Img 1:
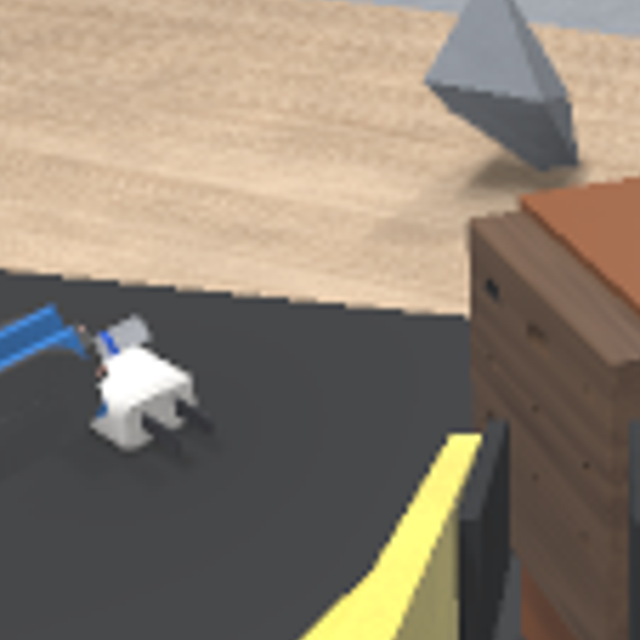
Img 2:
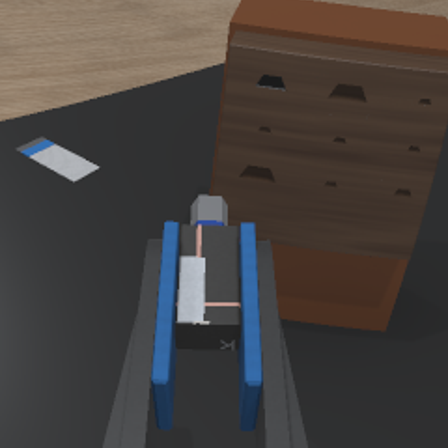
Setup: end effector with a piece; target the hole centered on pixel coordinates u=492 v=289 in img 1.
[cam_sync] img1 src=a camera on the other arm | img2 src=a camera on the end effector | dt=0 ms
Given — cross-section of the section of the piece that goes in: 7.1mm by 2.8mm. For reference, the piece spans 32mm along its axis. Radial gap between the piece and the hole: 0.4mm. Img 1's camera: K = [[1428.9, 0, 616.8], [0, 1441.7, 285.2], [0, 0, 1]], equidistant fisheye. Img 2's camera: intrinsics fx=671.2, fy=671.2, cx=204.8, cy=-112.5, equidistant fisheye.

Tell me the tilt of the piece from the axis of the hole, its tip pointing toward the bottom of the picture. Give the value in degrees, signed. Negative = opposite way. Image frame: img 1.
-16
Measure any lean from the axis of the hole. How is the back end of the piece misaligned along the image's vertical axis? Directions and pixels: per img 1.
Tilted down
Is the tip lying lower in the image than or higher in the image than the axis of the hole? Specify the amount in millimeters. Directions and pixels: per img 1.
Higher, 6 mm
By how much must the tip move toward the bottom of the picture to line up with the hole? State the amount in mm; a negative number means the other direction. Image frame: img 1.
+6
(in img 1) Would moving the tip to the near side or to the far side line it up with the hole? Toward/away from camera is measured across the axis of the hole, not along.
Near side
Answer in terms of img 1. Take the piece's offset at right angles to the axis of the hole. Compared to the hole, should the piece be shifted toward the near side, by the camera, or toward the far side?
Toward the near side, 3 mm.
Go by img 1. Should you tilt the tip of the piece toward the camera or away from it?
toward
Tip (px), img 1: (142, 325)
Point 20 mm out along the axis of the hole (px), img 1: (398, 306)
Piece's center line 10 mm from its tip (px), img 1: (96, 349)
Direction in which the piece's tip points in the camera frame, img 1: [0.77, -0.43, 0.47]
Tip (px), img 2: (209, 200)
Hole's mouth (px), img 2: (271, 82)
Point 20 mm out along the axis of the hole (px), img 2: (263, 111)
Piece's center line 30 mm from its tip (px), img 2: (207, 326)
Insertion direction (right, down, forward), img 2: [0.20, -0.12, 0.97]
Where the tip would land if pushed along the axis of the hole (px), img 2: (257, 67)
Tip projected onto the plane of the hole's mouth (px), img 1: (483, 262)
